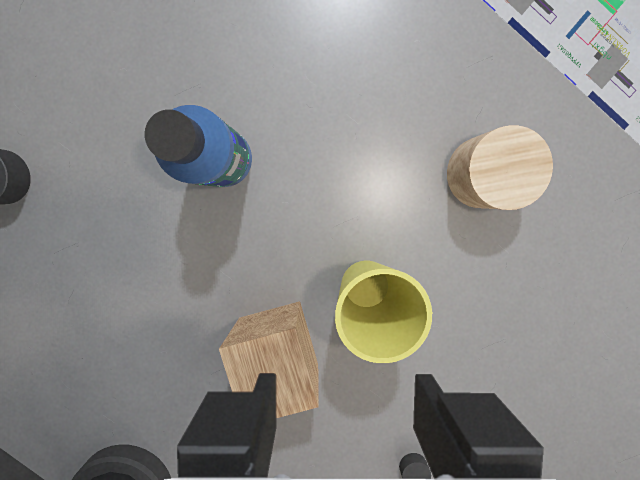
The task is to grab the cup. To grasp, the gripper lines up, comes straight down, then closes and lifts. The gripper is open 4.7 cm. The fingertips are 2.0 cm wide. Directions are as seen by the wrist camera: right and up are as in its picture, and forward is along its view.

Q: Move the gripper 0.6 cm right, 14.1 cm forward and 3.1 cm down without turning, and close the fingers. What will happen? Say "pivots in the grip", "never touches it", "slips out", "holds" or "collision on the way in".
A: collision on the way in

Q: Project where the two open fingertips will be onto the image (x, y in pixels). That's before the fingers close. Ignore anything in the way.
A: [306, 361] and [373, 361]

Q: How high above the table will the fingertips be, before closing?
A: 7.7 cm
